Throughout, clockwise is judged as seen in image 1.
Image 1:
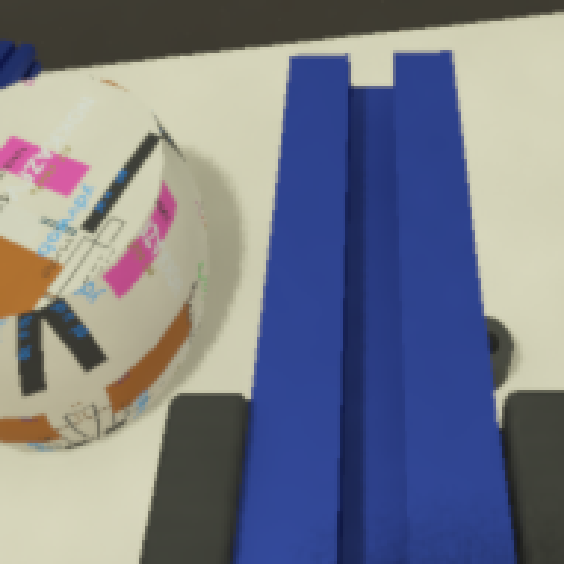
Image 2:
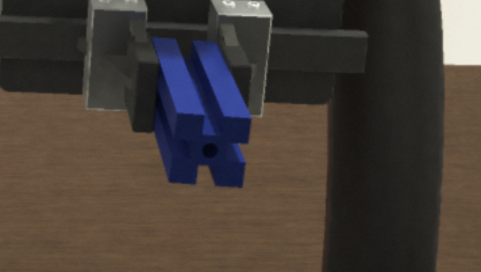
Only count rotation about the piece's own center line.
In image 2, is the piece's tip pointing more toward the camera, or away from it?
Toward
